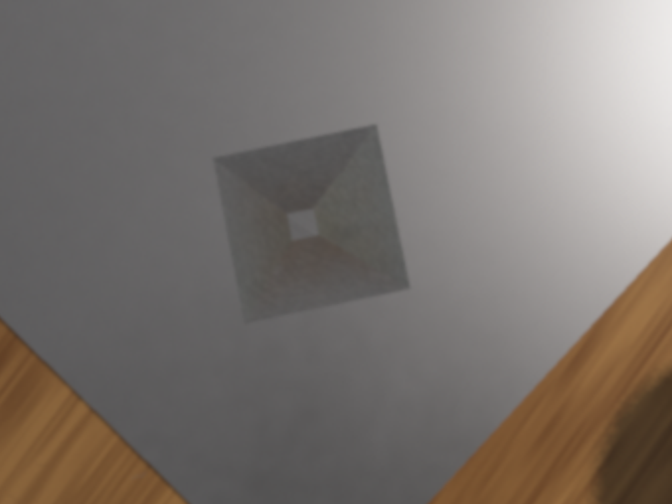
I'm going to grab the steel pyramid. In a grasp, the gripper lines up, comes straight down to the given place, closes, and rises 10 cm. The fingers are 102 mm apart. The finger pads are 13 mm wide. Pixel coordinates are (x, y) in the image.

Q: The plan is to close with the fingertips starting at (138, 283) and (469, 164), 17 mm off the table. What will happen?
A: It slips out of the fingers as they lift.
